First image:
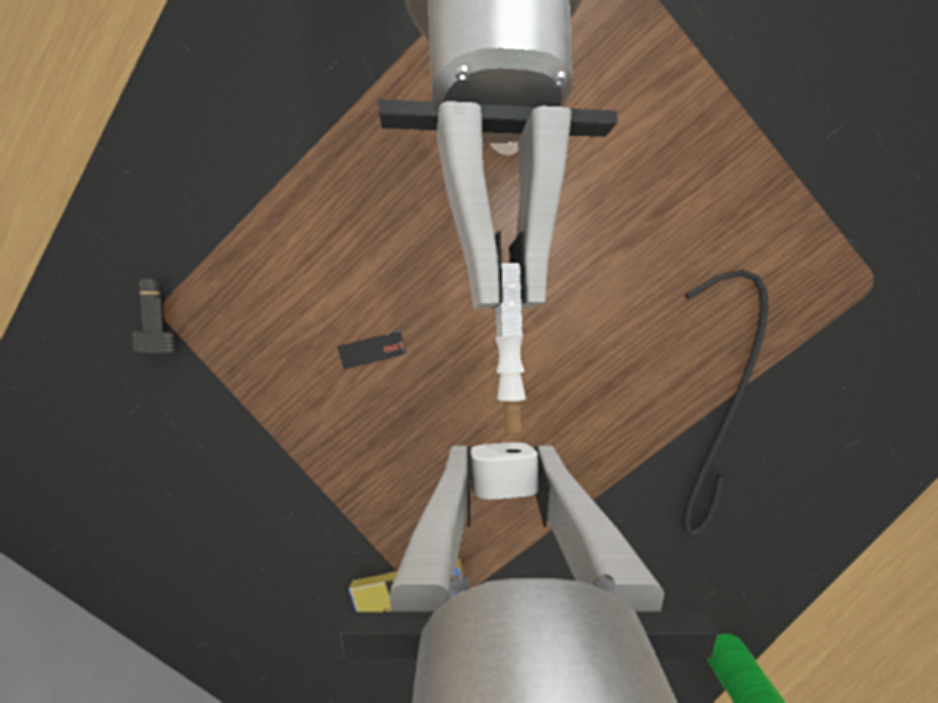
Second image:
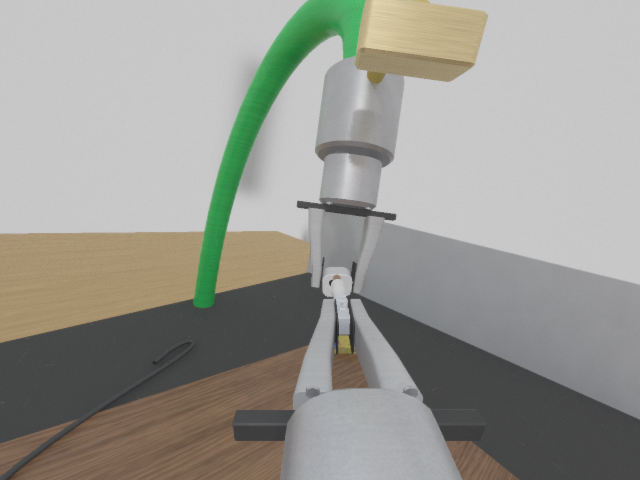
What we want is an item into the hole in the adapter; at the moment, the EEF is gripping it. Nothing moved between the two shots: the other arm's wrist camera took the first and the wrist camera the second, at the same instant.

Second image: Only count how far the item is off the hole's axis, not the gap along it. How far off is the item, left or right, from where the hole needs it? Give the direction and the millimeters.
4.0 mm right

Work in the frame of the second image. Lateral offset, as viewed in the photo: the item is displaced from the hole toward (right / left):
Right

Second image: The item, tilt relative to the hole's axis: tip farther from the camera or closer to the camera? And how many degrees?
0°

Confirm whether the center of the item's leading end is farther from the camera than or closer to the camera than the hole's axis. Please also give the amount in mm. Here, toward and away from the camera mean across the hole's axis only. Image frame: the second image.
closer, 10.2 mm

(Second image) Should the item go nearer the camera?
No

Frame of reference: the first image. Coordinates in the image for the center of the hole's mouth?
(513, 451)

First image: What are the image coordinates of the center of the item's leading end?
(512, 431)

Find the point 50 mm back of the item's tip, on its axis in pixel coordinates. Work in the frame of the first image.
(507, 304)

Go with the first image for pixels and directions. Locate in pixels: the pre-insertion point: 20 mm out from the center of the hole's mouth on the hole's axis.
(511, 403)

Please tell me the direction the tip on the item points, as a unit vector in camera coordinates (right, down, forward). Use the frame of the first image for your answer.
[0.04, 1.00, 0.00]

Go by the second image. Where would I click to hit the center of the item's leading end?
(336, 277)

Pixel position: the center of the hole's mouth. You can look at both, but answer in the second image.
(332, 283)

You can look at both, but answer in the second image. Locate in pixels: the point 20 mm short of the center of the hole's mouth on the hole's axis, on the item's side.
(333, 294)

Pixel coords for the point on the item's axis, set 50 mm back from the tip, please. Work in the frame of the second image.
(341, 312)

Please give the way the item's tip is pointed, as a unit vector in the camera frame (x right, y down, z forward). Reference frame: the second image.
[0.00, -0.31, 0.95]

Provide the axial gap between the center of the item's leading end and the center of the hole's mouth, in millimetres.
10.9 mm

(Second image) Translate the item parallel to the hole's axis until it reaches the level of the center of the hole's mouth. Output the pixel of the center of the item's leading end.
(335, 272)

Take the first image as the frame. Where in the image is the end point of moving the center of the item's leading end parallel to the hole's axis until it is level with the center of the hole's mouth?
(513, 458)
